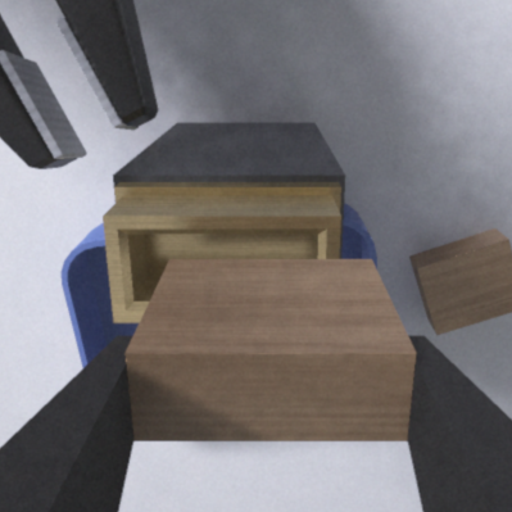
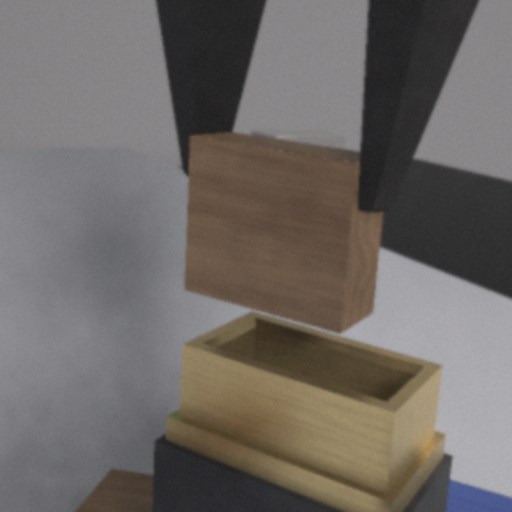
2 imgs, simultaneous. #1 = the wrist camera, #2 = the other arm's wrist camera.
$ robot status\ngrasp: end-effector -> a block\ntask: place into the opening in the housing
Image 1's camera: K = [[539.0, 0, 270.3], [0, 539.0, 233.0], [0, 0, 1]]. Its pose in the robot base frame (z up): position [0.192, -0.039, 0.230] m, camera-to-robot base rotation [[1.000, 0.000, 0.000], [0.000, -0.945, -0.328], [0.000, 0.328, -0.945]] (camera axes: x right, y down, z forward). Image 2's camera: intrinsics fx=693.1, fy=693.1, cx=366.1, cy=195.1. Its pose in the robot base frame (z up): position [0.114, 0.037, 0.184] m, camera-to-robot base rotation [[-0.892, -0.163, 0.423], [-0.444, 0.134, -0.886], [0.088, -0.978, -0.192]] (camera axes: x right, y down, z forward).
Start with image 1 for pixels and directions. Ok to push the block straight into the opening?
No. Move the block 10.4 mm left. Then slide it straight in.
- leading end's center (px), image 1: (270, 292)
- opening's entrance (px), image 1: (223, 271)
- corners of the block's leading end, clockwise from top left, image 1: (169, 258), (371, 258), (367, 325), (174, 325)
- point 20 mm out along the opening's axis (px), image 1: (214, 314)
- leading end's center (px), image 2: (277, 301)
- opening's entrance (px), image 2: (313, 354)
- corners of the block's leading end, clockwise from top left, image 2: (184, 290), (225, 274), (373, 313), (340, 334)
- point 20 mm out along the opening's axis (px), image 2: (319, 266)
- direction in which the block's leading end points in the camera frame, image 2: [-0.09, 0.98, 0.19]
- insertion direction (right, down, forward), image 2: [-0.09, 0.98, 0.19]
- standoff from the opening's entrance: 9.5 mm
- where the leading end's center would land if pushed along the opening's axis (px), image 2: (274, 341)
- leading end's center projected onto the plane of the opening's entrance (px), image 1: (270, 274)

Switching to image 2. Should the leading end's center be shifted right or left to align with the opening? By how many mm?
right, 8.5 mm

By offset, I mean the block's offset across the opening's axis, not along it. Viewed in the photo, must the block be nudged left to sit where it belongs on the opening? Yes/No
No

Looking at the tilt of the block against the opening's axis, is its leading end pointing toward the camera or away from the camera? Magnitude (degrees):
0.0°
